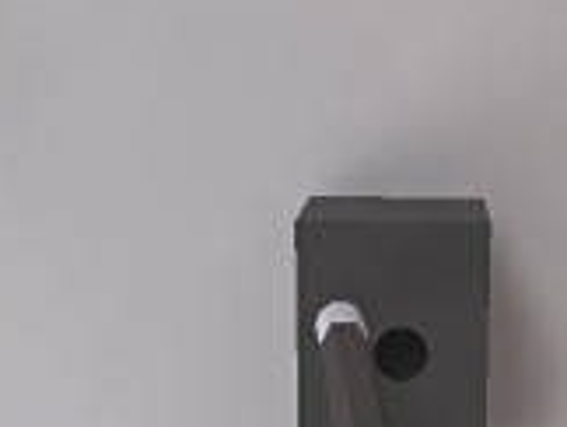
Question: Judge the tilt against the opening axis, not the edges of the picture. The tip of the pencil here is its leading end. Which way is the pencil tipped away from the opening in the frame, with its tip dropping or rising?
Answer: rising
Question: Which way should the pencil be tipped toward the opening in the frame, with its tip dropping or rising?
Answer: dropping
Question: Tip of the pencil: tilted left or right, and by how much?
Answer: Left by 6°
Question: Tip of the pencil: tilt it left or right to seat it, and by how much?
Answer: Right by 6°
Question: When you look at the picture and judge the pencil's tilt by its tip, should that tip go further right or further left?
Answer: The tip should go further right.
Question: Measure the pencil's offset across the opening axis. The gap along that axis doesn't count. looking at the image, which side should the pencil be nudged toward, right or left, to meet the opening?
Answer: right
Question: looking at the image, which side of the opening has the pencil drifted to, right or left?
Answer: left
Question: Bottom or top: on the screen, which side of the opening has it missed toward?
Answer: top
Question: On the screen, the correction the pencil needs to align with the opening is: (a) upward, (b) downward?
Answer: (b) downward
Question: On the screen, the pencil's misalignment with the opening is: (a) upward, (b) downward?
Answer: (a) upward
